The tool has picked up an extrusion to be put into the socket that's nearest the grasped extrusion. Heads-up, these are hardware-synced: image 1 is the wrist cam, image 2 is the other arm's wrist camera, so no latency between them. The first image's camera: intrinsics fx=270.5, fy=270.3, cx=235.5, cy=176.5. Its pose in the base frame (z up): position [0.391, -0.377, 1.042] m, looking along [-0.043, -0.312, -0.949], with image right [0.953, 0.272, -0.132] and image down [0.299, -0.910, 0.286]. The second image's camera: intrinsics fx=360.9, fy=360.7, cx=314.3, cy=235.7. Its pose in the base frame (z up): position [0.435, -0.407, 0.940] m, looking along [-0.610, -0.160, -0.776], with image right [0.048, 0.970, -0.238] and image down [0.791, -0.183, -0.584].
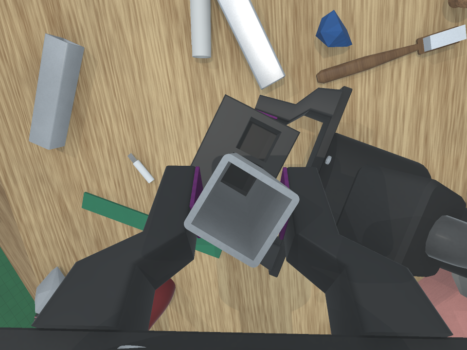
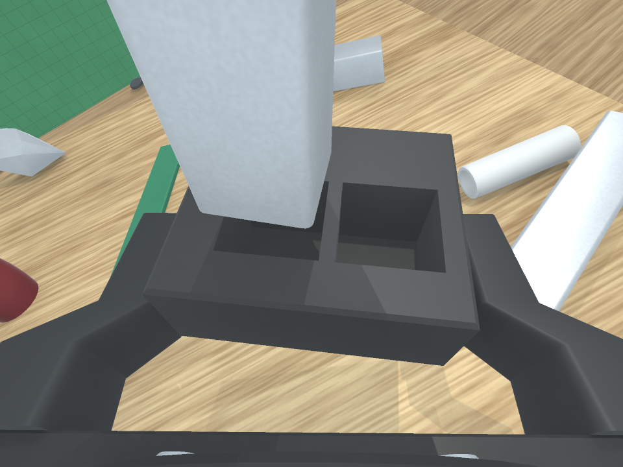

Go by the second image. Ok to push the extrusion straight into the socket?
No. Roll the extrusion 4 degrees counterclockwise, as seen from its tail end. Then guide it straight in.
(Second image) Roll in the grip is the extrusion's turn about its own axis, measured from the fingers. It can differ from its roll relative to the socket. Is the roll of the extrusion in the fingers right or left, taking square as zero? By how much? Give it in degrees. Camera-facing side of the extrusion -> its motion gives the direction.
left, 31 degrees
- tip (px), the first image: (240, 176)
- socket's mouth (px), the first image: (240, 174)
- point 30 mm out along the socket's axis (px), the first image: (240, 179)
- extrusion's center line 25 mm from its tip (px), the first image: (240, 181)
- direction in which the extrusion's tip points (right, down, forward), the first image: [0.02, -0.09, 1.00]
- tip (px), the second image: (268, 177)
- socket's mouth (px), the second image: (274, 213)
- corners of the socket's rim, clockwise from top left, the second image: (238, 174), (329, 181), (318, 260), (213, 250)
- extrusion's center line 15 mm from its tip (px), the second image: (256, 105)
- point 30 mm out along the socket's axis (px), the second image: (252, 77)
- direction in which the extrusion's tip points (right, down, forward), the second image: [0.01, 0.57, 0.82]
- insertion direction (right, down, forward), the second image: [0.01, 0.57, 0.82]
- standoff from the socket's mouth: 11 mm
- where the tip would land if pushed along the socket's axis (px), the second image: (274, 213)
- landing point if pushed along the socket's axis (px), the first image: (240, 174)
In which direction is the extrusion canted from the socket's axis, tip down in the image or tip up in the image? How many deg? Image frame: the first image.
0 degrees
